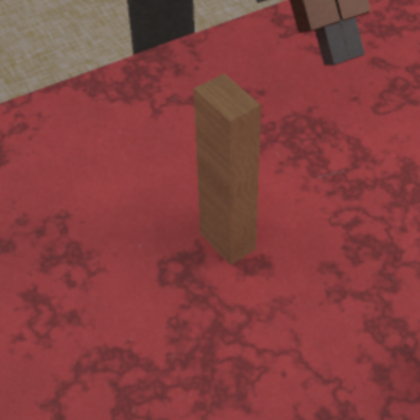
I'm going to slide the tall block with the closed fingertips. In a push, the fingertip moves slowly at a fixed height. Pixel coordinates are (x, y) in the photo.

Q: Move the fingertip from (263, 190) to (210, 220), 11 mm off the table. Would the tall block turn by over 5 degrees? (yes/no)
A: yes
